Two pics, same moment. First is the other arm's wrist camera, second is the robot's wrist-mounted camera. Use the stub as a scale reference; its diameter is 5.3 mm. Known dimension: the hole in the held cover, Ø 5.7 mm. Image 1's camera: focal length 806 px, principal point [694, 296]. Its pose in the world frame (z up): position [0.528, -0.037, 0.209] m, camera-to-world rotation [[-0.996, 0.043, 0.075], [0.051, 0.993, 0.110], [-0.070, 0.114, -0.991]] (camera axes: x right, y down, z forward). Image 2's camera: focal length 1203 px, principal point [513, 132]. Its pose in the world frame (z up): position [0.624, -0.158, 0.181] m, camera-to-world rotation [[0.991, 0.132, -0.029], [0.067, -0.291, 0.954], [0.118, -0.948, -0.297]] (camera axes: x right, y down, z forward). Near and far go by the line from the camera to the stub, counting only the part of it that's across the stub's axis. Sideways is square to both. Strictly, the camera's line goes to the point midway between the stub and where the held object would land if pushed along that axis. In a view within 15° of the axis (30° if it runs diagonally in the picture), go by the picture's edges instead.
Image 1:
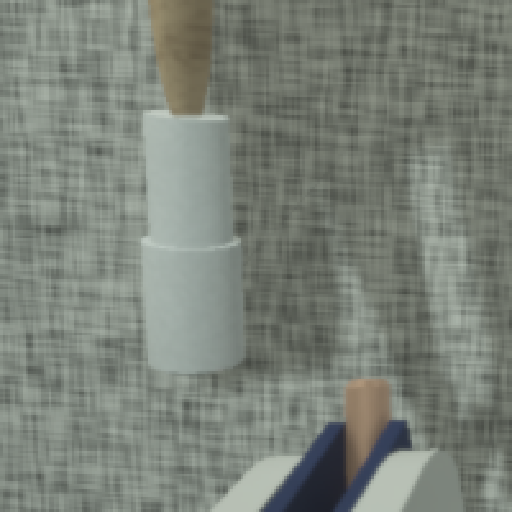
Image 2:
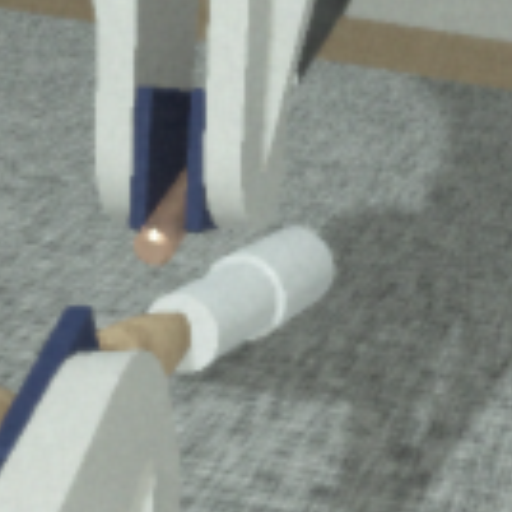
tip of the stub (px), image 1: [367, 379]
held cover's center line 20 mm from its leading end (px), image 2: [223, 309]
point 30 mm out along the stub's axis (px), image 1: [361, 138]
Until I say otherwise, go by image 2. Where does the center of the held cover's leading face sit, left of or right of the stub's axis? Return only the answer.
right
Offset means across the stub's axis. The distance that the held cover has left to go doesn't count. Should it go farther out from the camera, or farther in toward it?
Farther out from the camera, 11.0 mm.
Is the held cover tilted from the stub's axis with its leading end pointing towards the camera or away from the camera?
away
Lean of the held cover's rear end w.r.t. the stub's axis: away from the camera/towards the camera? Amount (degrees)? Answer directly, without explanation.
11° towards
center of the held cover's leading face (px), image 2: [297, 265]
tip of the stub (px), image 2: [150, 251]
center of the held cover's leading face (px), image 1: [197, 360]
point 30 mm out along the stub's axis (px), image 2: [50, 399]
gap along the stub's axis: 3.2 mm
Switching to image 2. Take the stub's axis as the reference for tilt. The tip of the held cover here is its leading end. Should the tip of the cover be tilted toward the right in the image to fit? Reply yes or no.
no
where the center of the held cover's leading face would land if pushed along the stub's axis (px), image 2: [303, 252]
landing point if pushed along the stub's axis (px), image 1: [198, 386]
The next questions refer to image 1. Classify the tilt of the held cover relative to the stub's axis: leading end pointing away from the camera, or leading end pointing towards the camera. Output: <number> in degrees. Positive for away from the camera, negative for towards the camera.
20
